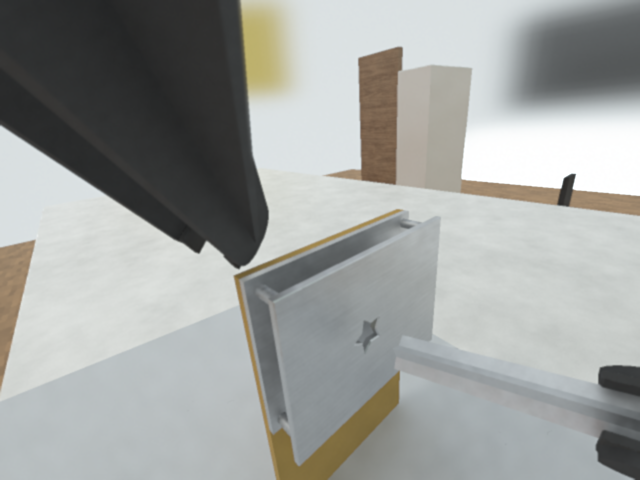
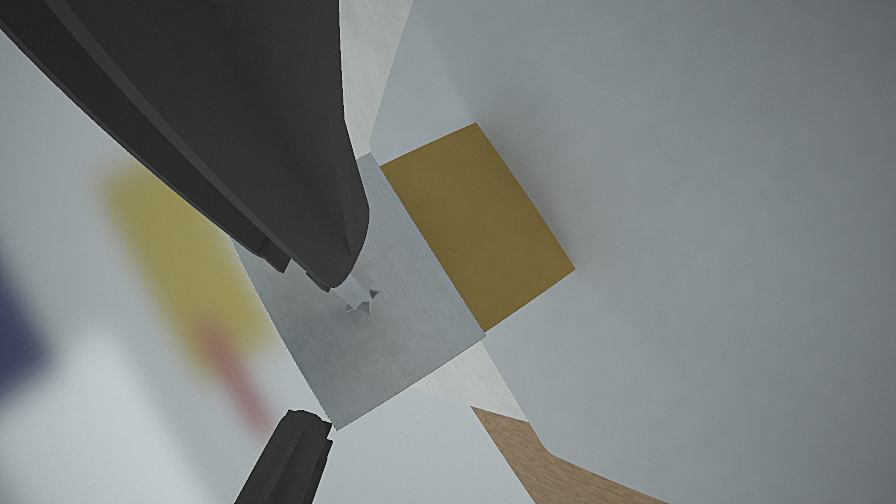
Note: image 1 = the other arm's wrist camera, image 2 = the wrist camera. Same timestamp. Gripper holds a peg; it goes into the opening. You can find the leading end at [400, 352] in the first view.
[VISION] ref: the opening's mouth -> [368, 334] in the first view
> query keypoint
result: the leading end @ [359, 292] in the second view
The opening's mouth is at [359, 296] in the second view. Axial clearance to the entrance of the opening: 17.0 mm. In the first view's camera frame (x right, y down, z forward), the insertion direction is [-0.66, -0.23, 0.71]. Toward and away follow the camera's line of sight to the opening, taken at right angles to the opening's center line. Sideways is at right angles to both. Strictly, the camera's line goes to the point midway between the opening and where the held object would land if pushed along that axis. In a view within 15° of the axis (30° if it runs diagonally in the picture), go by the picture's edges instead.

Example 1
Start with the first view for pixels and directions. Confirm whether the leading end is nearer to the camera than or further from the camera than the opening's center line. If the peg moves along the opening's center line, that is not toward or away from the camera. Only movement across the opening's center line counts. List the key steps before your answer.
Leading end at [400, 352], opening at [368, 334]
Gap along the axis ≈ 17.0 mm
Pushed straight in, it lands at [366, 333]
Its miss has a component of 2.1 px nearer to the camera
Scale that way ≈ 1.21 px/mm
Offset = 2.1 / 1.21 = 1.7 mm
Answer: nearer
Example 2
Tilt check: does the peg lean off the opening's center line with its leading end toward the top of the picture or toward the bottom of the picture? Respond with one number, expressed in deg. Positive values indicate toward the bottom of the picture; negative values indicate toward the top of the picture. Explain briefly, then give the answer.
Leading end at [400, 352]
50 mm back along its center line: [566, 401]
If it were straight, that would be at [558, 444]
The difference has a component of 41.1 px toward the top of the picture
At about 3.73 px/mm, that's 41.1 / 3.73 = 11.0 mm
Its rear end leans asin(11.0 / 50) = 13° that way, so its leading end points toward the bottom of the picture
Answer: 13
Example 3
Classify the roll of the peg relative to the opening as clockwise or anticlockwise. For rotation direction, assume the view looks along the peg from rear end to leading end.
anticlockwise
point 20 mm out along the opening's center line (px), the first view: [409, 357]
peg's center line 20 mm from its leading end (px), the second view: [348, 280]
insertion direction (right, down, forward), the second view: [-0.22, 0.28, 0.94]
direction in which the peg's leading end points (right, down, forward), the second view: [0.00, 0.30, 0.95]
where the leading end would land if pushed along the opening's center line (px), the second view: [358, 300]
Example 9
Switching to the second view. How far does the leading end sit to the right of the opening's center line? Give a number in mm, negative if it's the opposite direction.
-0.3
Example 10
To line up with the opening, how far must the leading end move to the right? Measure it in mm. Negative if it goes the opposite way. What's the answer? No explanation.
0.3
